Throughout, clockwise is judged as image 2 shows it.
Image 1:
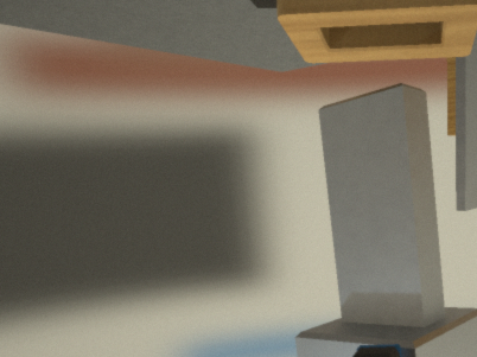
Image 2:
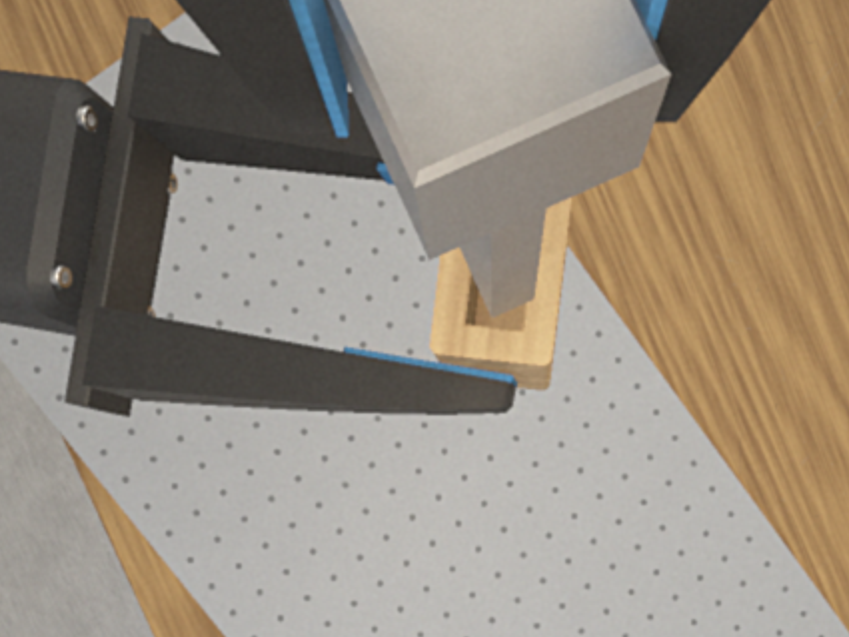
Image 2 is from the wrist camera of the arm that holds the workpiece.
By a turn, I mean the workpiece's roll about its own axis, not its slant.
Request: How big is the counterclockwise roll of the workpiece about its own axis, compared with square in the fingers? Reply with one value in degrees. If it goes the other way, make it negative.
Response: +22.8
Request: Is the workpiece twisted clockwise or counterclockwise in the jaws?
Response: counterclockwise
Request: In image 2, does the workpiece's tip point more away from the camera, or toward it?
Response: away
